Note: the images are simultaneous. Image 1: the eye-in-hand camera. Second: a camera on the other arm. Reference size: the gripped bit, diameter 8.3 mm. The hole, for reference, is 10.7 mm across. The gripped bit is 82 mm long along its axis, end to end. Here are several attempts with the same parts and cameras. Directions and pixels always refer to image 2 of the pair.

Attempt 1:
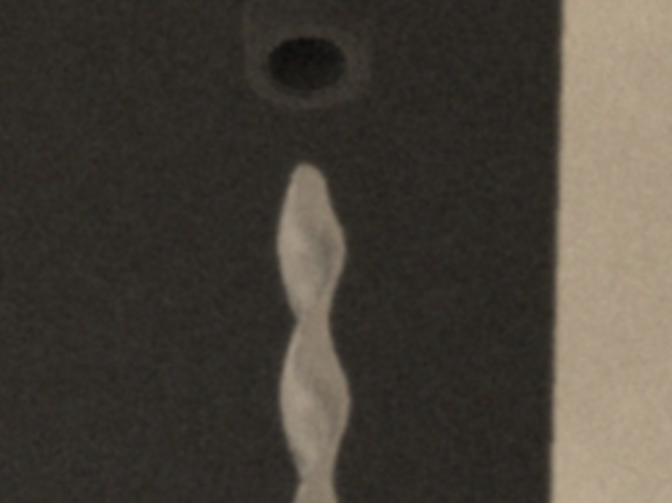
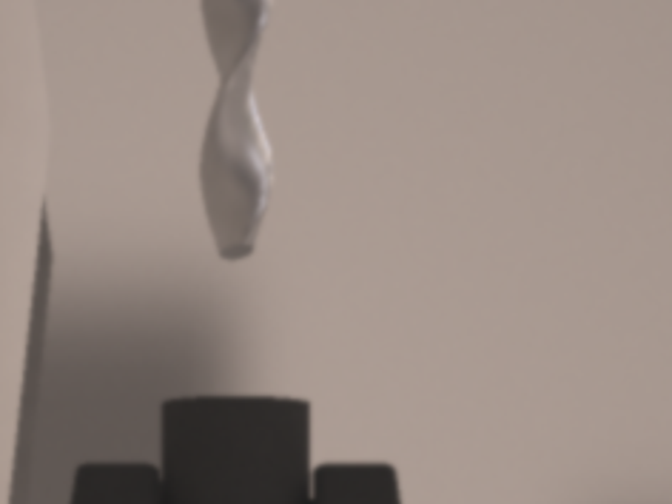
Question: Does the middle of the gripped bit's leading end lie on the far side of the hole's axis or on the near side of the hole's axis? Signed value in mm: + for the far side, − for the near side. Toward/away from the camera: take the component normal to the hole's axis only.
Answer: 0.0
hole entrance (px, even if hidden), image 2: (236, 403)
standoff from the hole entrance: 17.3 mm

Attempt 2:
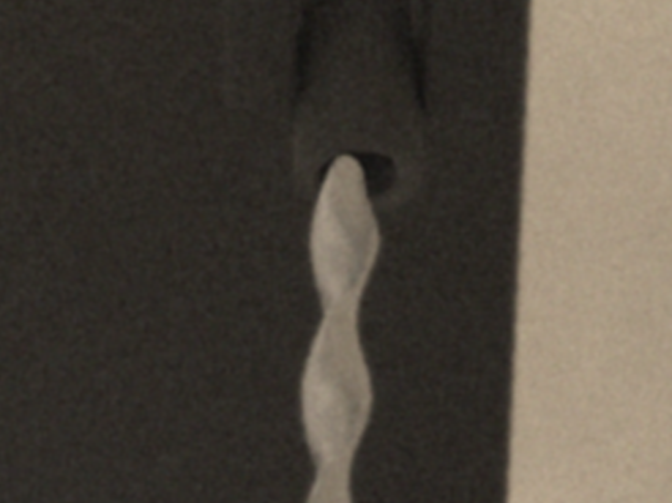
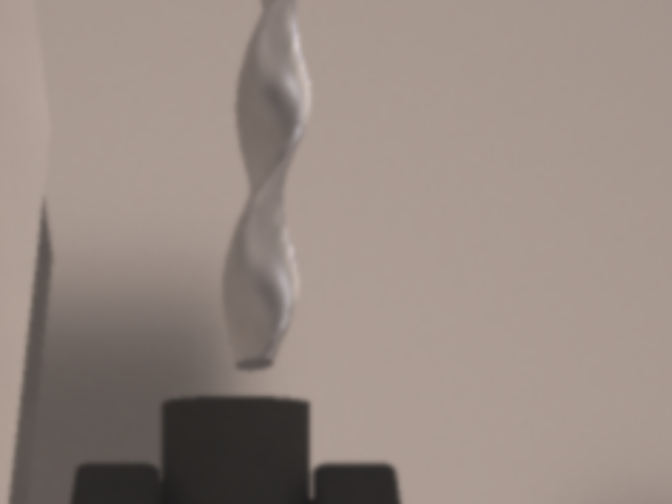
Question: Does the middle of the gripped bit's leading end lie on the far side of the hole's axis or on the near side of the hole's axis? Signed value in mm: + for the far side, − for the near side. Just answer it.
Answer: -6.3
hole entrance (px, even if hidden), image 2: (236, 403)
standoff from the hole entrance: 3.6 mm

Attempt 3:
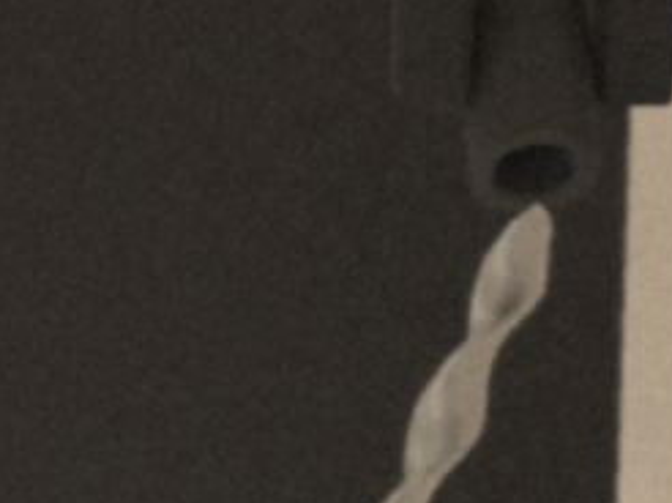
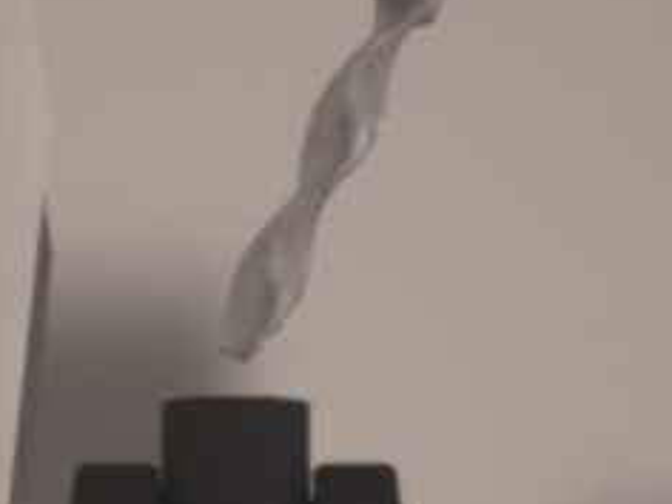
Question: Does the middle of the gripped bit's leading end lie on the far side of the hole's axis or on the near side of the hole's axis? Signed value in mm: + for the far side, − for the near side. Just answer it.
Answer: 2.3
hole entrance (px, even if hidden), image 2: (236, 403)
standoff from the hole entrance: 5.8 mm
